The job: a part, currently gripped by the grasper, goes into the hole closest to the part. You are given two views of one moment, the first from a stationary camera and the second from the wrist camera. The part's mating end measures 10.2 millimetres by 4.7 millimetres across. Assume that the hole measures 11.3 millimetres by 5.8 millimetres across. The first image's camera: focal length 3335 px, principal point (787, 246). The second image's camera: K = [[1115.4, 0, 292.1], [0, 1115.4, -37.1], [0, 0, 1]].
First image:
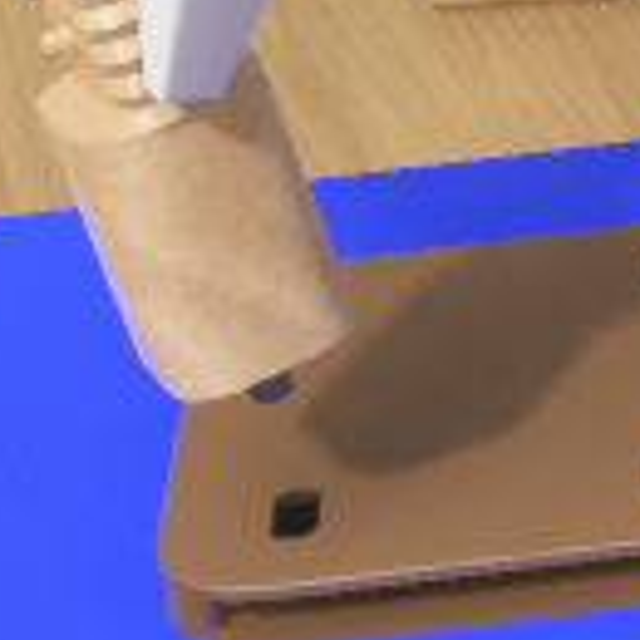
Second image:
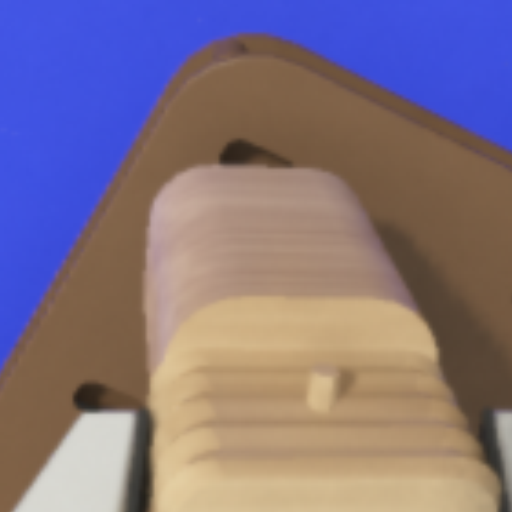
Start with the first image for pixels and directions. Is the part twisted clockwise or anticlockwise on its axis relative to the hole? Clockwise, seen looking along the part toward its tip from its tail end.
Anticlockwise

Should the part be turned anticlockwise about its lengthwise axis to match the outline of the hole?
No
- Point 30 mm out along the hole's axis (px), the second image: (269, 293)
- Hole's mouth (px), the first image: (295, 513)
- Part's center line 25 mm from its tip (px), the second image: (275, 332)
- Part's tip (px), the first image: (266, 385)
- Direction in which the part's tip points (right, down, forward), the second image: [-0.16, -0.19, 0.97]

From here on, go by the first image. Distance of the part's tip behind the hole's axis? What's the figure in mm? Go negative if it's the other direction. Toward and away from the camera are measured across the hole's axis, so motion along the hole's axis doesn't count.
-2

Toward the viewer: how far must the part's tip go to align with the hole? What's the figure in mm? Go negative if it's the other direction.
-2
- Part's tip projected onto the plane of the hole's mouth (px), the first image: (293, 525)
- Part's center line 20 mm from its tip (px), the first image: (208, 235)

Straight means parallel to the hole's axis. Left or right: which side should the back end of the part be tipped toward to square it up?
Right

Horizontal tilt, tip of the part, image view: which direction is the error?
Right
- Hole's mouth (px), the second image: (257, 166)
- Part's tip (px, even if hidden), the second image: (247, 231)
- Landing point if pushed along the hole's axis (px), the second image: (242, 158)
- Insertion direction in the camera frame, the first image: [0.10, 0.89, 0.45]
